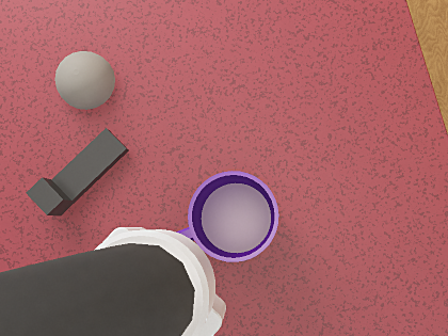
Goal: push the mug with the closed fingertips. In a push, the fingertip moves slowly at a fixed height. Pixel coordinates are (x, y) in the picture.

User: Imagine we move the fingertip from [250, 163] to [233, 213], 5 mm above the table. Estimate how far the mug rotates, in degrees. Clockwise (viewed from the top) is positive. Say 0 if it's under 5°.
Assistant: 0
